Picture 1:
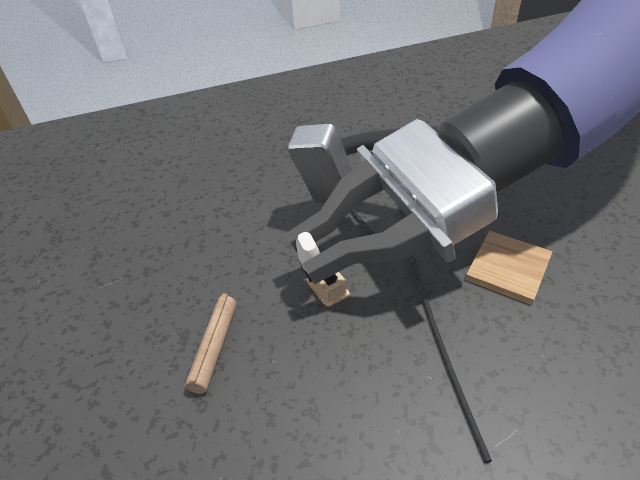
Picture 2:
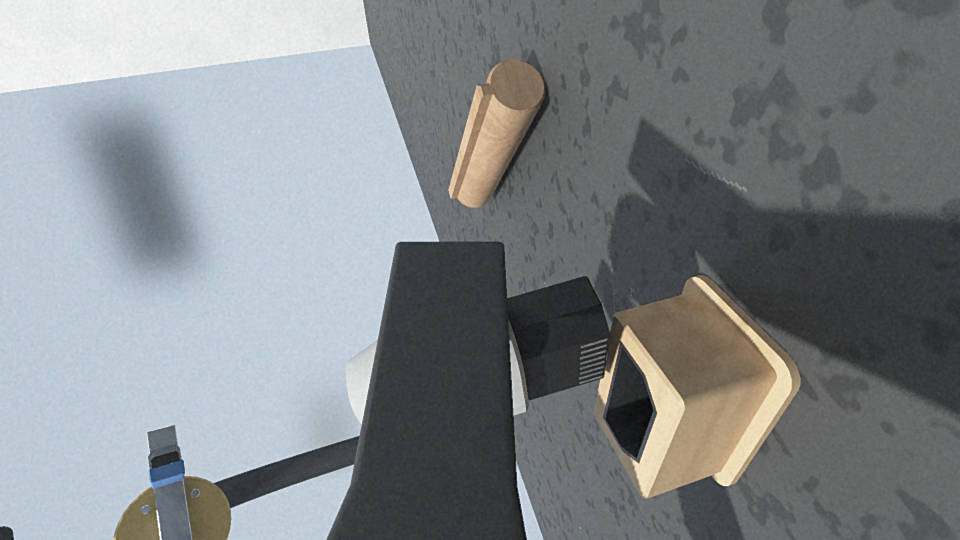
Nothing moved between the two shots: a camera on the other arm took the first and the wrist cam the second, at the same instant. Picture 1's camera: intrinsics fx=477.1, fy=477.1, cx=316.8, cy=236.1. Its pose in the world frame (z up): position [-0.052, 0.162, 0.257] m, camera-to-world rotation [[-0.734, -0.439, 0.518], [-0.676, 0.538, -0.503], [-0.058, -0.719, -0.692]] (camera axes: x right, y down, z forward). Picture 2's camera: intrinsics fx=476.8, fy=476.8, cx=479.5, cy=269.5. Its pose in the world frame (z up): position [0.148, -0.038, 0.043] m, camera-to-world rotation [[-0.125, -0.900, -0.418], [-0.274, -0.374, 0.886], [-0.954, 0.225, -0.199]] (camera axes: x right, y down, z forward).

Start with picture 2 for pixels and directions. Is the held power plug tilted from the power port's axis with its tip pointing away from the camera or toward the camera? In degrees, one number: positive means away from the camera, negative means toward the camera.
-9
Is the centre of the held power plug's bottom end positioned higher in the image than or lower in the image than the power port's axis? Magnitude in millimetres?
Higher, 11 mm
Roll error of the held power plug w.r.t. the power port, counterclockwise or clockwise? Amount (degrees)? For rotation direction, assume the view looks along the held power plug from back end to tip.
Clockwise, 8 degrees
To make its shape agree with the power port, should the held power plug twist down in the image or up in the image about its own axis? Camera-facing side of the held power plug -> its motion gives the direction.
Up
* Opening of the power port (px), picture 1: [327, 274]
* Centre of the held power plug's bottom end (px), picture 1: [310, 270]
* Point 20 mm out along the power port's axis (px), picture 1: [325, 253]
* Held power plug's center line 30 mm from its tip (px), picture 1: [307, 244]
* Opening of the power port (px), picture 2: [628, 409]
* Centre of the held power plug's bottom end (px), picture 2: [596, 333]
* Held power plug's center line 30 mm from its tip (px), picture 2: [392, 394]
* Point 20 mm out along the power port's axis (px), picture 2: [493, 452]
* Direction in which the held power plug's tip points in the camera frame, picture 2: [0.96, -0.27, 0.05]
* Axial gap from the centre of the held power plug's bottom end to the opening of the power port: 2 mm
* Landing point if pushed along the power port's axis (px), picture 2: [606, 330]
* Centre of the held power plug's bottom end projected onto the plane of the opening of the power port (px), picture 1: [310, 272]
